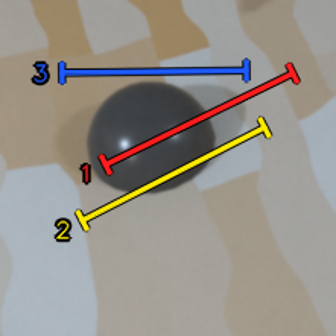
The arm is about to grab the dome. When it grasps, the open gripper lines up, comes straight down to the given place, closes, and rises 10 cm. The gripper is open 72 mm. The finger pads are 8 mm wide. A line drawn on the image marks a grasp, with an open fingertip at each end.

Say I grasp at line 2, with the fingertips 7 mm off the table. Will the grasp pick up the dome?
No.
